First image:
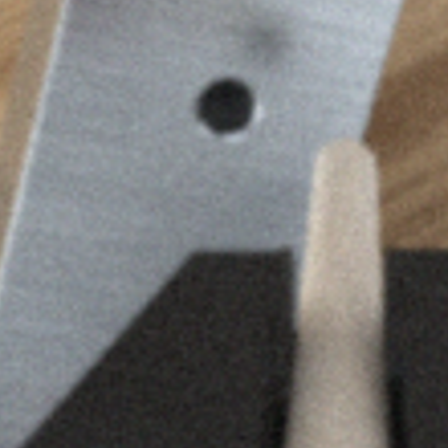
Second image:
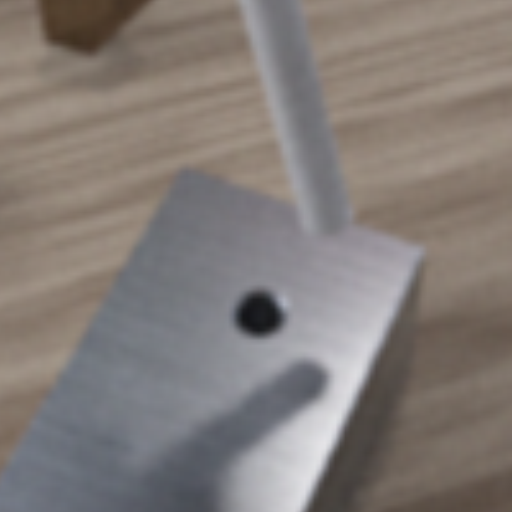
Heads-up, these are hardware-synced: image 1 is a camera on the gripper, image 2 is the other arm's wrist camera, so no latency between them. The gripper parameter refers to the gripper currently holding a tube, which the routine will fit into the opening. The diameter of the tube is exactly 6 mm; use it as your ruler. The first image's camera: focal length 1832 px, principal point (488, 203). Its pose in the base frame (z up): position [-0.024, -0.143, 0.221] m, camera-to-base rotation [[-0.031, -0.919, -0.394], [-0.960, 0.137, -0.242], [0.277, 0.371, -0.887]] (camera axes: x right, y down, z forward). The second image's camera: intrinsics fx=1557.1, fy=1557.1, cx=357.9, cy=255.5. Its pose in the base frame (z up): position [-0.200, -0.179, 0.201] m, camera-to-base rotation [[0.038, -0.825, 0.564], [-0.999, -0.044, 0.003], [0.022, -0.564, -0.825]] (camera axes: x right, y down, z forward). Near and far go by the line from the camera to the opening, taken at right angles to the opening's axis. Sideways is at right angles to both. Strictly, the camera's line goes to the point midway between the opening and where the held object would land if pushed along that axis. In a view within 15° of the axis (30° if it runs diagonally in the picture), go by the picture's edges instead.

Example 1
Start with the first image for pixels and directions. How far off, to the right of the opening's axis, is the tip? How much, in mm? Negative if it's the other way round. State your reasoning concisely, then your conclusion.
Tip at (345, 167), opening at (227, 109)
Gap along the axis ≈ 21.6 mm
Pushed straight in, it lands at (305, 99)
Its miss has a component of 73.7 px to the right
Scale that way ≈ 9.07 px/mm
Offset = 73.7 / 9.07 = 8.1 mm
Answer: +8.1
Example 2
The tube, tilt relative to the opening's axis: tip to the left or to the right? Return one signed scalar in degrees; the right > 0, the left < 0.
+7
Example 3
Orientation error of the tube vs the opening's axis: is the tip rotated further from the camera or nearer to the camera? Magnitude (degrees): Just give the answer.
13° further
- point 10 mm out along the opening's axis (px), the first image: (241, 140)
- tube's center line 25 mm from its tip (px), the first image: (343, 228)
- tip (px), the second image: (327, 218)
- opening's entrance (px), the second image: (259, 313)
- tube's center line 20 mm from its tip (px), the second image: (293, 88)
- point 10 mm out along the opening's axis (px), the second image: (257, 270)
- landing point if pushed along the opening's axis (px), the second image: (326, 315)
